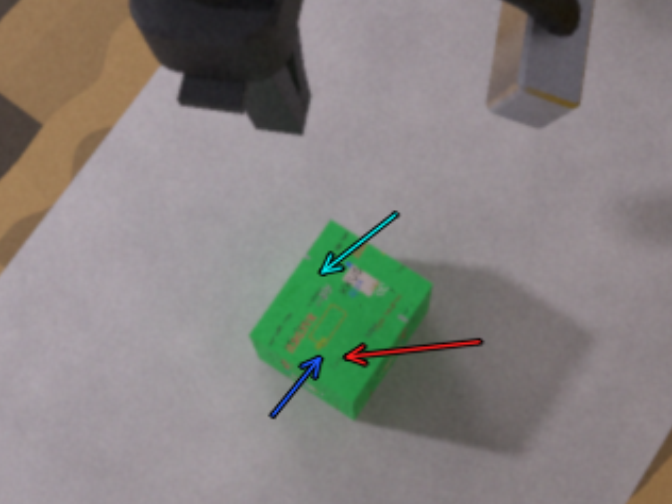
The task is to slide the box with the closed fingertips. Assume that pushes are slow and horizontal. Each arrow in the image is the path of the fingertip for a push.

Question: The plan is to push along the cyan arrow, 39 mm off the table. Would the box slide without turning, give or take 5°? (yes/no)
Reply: no
